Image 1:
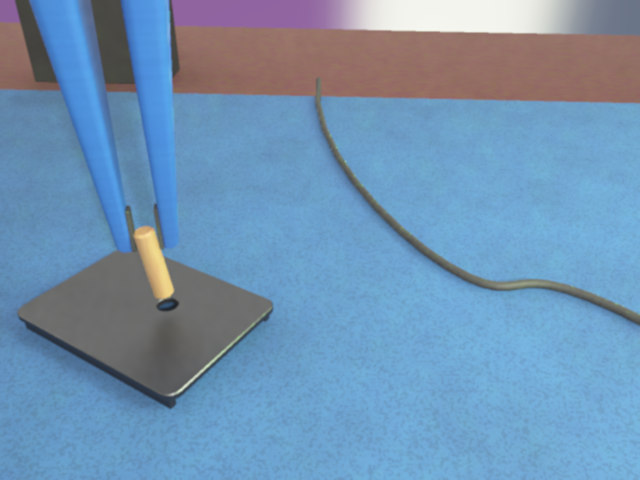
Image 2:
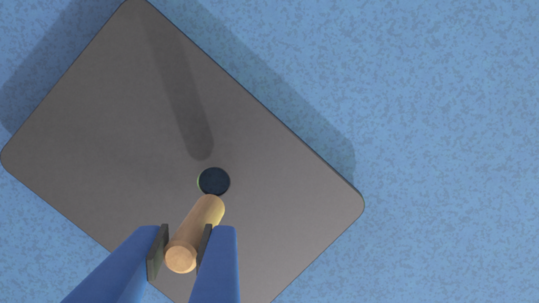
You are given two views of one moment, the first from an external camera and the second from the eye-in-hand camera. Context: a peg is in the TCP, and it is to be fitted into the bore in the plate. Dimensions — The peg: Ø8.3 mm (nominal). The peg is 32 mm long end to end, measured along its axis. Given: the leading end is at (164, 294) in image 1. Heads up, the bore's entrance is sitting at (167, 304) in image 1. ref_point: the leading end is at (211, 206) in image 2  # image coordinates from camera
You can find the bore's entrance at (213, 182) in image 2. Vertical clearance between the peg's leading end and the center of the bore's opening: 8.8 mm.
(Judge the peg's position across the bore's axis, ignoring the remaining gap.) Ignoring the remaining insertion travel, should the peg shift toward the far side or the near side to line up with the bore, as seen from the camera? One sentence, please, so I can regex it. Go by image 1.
It should shift toward the far side.

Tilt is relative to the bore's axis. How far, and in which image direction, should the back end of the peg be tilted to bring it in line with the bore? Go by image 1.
7° to the right

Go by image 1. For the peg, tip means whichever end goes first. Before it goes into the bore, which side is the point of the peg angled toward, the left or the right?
It's angled toward the right.
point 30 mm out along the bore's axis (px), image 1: (158, 246)
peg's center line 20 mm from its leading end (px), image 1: (151, 255)
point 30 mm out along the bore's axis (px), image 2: (201, 222)
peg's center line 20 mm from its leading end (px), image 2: (192, 236)
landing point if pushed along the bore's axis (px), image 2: (214, 195)
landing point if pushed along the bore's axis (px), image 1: (167, 310)
